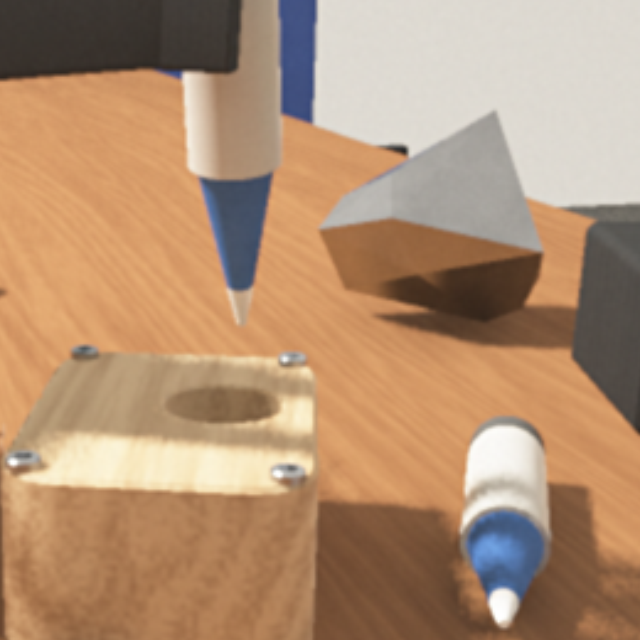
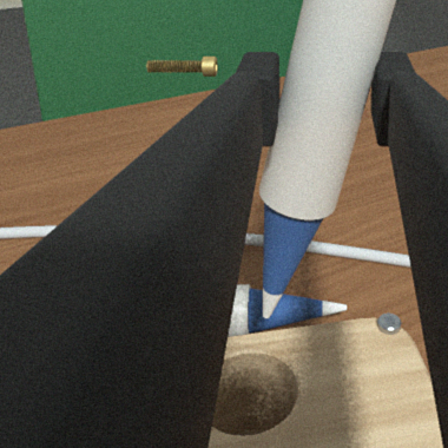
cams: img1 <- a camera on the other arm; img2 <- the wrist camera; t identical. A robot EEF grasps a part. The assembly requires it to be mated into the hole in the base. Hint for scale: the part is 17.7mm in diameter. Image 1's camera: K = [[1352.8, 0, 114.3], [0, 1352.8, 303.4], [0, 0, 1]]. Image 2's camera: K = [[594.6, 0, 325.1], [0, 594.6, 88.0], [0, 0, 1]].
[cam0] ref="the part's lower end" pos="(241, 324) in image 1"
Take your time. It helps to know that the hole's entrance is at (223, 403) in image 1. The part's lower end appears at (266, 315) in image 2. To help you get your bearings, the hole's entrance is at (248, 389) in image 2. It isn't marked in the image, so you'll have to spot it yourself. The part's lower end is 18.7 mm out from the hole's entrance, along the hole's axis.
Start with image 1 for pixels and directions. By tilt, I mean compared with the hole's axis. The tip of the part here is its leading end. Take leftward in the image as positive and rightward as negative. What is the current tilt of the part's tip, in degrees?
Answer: -3°
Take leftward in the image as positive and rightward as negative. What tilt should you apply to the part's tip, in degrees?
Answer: 3°
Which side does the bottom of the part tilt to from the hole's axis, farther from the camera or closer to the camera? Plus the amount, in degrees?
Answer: farther, 13 degrees
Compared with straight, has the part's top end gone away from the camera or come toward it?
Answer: Toward
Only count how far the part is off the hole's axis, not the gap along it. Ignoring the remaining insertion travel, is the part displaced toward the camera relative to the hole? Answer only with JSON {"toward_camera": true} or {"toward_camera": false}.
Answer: {"toward_camera": true}
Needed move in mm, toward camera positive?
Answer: -5 mm
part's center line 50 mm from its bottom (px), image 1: (232, 84)
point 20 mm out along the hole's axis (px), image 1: (224, 310)
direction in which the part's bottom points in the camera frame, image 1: [0.08, 0.89, 0.45]
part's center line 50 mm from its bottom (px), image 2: (313, 136)
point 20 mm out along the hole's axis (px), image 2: (245, 325)
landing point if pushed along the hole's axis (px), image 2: (268, 373)
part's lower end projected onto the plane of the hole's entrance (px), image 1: (240, 411)
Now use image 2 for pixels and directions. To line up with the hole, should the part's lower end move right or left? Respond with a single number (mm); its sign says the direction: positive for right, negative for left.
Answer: -5
